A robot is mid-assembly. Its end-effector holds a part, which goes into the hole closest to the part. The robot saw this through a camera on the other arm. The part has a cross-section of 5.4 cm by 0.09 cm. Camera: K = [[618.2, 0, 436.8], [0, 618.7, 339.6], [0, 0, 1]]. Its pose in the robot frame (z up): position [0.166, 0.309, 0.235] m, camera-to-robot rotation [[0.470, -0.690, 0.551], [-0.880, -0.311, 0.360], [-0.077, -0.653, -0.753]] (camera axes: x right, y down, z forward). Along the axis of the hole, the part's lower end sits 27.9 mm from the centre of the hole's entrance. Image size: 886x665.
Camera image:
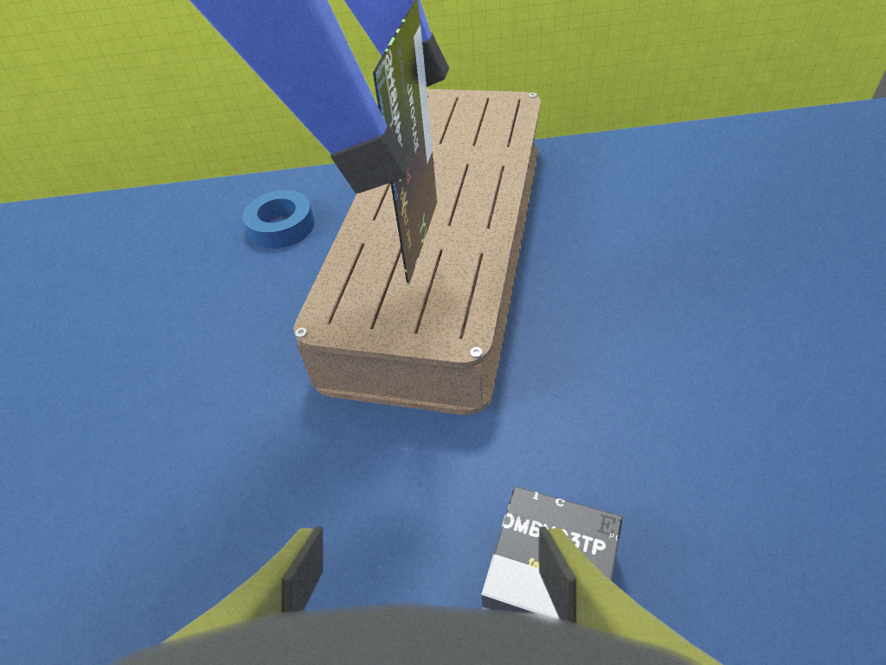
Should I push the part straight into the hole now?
Yes. It's lined up and straight, so guide it straight in.
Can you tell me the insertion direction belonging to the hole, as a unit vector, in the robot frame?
[0.00, 0.00, -1.00]
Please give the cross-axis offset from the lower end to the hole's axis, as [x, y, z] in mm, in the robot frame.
[0.0, -0.2, 0.0]
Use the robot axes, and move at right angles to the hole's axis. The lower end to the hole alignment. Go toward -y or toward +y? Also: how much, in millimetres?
0.2 mm -y
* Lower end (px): (423, 241)
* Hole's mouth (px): (429, 288)
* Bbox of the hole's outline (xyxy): [414, 250, 442, 331]
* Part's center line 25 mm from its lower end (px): (417, 191)
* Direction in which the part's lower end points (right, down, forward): [0.08, 0.65, 0.75]
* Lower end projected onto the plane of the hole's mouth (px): (428, 288)
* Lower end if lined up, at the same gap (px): (423, 241)
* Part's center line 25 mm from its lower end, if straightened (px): (417, 191)
